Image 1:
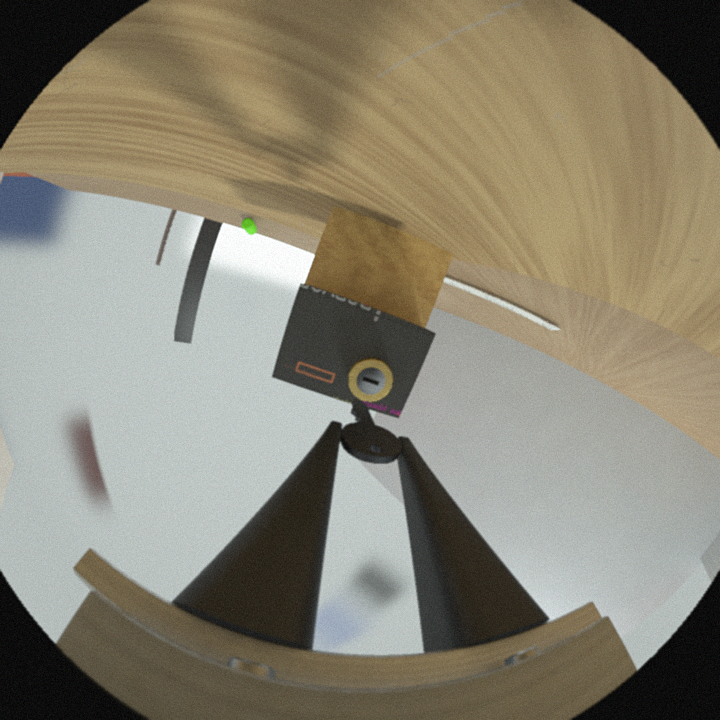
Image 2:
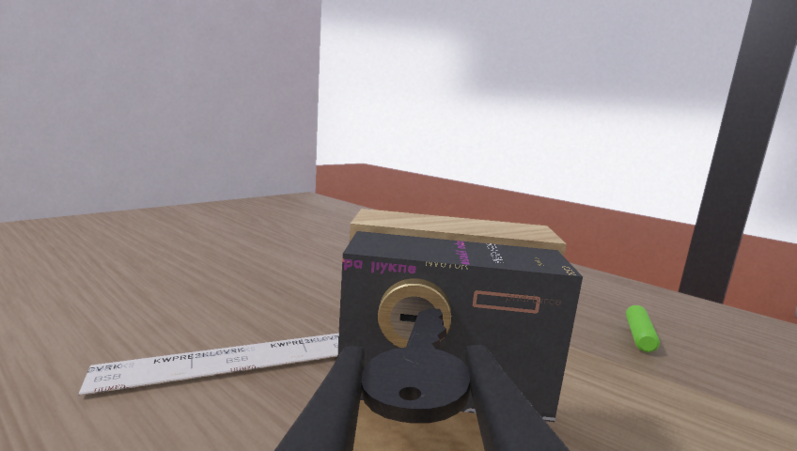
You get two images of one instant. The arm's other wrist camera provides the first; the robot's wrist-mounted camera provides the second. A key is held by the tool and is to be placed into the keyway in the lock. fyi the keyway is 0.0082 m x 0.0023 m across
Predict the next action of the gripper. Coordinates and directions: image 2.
Tilt the key's rear end 7 degrees right, pivoting on its tip. Turn it 6 degrees clockwise, as seen from its rear end. Shift the key 5.7 mm left and 7.3 mm to the far side. Then push it straight in.
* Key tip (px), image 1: [355, 400]
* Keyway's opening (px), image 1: [370, 381]
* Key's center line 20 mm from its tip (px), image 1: [364, 424]
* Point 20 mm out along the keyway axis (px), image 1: [375, 397]
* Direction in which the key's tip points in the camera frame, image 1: [-0.17, -0.29, 0.94]
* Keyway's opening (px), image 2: [414, 318]
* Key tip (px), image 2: [435, 311]
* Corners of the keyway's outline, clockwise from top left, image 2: [400, 313], [428, 316], [428, 323], [399, 320]
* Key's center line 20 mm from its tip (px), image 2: [424, 350]
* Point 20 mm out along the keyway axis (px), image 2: [411, 355]
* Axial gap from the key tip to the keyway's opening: 10.5 mm
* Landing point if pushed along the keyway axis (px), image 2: [434, 295]
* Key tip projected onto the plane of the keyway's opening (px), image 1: [355, 392]

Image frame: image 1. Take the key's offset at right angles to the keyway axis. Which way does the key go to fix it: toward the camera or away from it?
Toward the camera, 4.1 mm.
